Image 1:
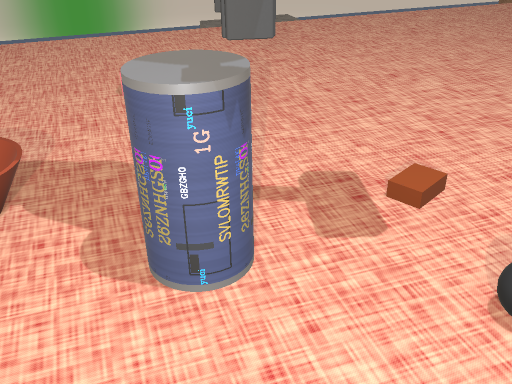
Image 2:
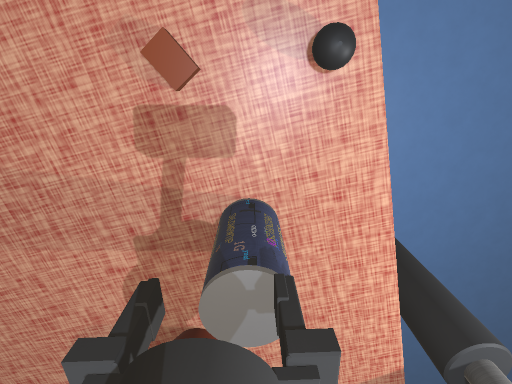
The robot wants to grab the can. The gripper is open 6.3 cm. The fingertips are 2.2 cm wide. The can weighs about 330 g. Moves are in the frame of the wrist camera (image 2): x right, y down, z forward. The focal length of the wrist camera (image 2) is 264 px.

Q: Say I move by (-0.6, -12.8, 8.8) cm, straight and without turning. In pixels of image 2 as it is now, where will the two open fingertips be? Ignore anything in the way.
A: (191, 114) and (261, 112)

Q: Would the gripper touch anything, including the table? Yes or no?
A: No

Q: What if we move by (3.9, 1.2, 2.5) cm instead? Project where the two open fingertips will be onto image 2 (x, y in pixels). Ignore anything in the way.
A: (234, 298) and (329, 294)

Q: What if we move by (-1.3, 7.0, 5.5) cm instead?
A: (171, 357) and (252, 354)

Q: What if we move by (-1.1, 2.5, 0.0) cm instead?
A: (142, 339) and (254, 334)

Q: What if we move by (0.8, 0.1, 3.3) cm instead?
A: (191, 279) and (282, 275)

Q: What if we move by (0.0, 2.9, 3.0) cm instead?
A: (178, 320) and (270, 317)

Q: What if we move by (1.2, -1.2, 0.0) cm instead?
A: (184, 274) and (295, 269)

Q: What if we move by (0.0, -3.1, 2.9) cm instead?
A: (177, 233) and (271, 230)

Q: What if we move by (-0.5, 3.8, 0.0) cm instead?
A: (153, 362) and (264, 358)
